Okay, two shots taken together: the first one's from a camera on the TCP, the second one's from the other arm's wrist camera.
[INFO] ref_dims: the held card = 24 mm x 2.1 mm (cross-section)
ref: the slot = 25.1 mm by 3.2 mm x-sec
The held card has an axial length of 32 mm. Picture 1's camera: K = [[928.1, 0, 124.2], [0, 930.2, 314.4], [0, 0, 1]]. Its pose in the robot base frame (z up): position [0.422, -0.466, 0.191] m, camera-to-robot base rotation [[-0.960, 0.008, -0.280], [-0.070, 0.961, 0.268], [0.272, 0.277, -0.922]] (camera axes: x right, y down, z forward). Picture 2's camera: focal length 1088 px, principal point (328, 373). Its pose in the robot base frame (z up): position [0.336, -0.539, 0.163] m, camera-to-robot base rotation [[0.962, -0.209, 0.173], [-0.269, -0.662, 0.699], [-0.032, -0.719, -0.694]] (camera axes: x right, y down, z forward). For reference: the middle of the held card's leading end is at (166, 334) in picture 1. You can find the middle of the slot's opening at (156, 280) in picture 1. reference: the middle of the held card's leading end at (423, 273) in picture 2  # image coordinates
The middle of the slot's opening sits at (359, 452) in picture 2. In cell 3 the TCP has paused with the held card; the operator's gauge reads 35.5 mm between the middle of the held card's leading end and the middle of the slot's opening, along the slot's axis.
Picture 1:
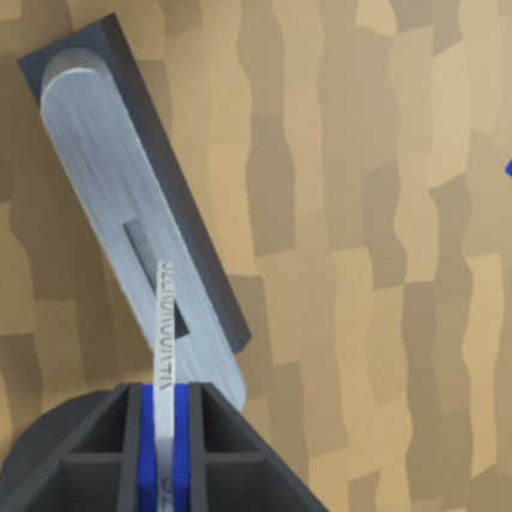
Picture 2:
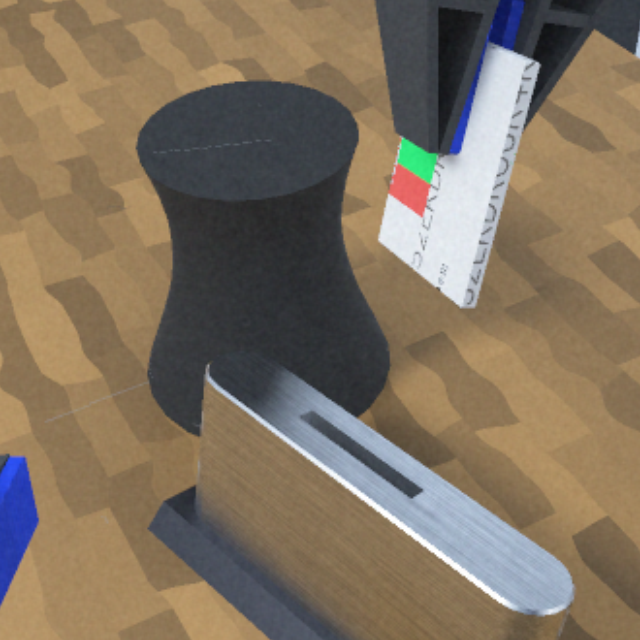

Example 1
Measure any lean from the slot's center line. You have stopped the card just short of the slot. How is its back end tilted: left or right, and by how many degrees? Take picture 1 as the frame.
Left, 8°
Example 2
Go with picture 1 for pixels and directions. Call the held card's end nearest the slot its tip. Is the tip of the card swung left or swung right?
It's swung right.
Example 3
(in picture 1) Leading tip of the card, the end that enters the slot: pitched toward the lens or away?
Toward the lens
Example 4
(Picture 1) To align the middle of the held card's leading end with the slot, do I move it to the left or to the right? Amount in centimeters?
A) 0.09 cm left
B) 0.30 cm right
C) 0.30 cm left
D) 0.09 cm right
D
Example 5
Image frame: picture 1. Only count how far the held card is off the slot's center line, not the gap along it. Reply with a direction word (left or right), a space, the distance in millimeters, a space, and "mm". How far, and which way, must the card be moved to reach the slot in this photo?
right 0.9 mm
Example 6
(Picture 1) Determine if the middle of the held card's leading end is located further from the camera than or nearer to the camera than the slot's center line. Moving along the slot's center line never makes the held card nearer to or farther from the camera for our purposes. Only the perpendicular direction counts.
nearer
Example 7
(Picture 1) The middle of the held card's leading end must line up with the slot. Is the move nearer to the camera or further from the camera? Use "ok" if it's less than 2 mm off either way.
further
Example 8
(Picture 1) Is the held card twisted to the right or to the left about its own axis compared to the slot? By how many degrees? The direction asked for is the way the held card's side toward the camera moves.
21 degrees right
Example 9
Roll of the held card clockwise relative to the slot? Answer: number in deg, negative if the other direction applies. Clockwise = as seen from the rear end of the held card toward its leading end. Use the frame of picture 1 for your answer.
+21
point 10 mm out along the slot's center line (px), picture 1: (162, 300)
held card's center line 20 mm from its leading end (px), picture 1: (165, 413)
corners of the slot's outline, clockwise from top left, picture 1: (121, 224), (137, 217), (190, 333), (175, 340)
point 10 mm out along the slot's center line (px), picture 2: (368, 402)
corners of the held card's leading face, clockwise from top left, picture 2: (377, 241), (390, 241), (474, 309), (461, 309)
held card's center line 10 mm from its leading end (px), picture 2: (440, 204)
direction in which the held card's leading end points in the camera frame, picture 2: [-0.19, 0.89, 0.42]
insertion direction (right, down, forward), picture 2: [-0.13, 0.81, 0.57]
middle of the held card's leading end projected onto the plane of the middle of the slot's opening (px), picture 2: (383, 468)
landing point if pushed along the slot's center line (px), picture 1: (145, 257)
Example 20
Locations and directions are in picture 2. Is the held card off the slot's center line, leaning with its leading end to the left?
yes
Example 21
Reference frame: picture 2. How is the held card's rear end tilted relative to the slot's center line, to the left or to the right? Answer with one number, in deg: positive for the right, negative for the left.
+2
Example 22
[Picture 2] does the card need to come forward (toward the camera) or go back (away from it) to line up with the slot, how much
back, 2.8 mm
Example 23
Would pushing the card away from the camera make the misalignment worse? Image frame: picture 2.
No
